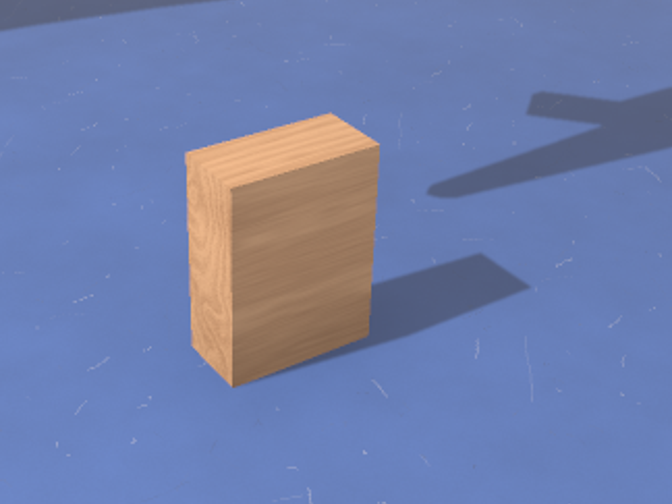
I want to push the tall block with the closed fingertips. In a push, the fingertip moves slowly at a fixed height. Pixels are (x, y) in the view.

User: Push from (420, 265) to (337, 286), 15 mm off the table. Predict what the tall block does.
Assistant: It slides along with almost no turn.
